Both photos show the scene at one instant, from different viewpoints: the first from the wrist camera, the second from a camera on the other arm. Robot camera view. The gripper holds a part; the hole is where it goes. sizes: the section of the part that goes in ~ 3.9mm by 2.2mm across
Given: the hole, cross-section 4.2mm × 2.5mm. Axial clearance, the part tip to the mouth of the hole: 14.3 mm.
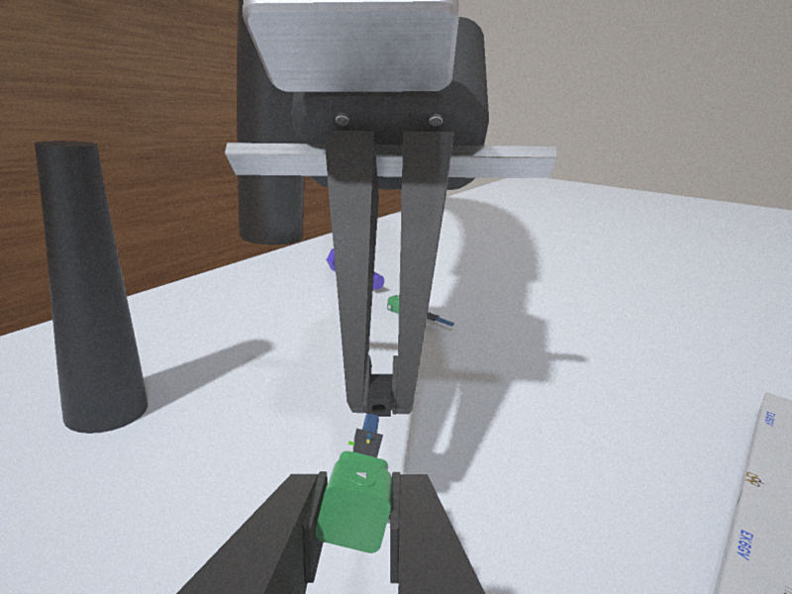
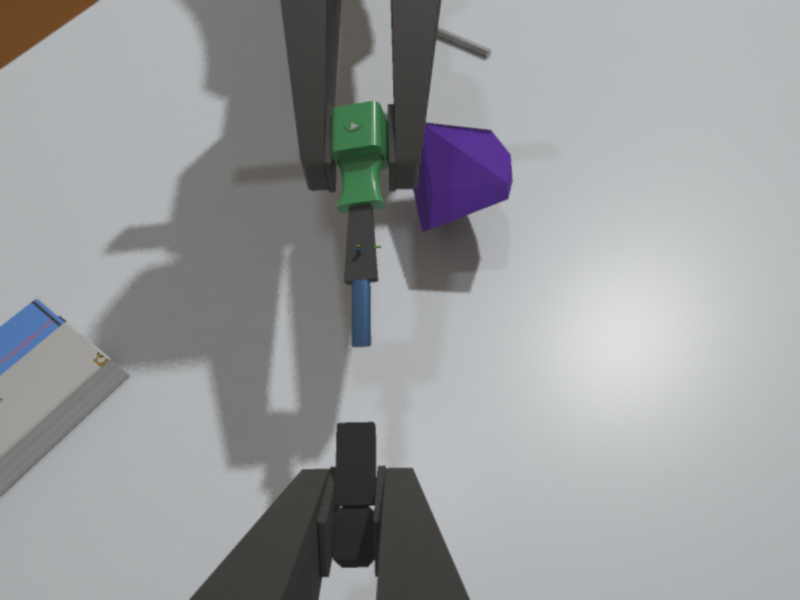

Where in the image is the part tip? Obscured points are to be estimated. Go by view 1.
[372, 418]
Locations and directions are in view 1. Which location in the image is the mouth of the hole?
[378, 408]
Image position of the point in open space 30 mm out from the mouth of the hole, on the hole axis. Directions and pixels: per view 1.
[372, 459]
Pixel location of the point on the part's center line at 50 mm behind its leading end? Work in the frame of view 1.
[354, 512]
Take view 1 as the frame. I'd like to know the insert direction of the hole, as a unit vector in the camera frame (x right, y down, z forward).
[0.02, -0.19, 0.98]
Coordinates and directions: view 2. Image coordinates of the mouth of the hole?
[356, 424]
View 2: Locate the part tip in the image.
[361, 346]
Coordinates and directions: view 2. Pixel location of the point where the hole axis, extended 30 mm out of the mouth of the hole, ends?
[358, 281]
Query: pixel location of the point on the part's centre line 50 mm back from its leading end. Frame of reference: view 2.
[360, 126]
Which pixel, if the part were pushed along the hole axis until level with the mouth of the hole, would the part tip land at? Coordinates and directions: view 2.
[361, 420]
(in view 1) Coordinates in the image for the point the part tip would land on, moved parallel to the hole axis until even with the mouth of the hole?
[375, 397]
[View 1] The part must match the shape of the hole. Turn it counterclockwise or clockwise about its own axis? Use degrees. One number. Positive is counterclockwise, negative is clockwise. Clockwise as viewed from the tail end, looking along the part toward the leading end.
14
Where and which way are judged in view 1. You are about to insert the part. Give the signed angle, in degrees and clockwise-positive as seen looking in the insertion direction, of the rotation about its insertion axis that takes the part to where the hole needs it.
-14°
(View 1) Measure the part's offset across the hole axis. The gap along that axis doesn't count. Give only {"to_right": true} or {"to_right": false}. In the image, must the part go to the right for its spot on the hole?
{"to_right": true}
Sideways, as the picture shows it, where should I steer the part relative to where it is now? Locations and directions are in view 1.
Further right
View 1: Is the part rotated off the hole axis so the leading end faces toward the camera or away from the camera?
away
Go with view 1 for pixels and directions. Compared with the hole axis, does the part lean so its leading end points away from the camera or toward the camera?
away
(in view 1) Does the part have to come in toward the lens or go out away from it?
out
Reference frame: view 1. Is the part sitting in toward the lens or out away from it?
in
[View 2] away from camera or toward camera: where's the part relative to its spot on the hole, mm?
toward camera, 3.5 mm
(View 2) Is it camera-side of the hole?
Yes.
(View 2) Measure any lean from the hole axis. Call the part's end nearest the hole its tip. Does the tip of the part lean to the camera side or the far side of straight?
It leans to the far side, by 6°.
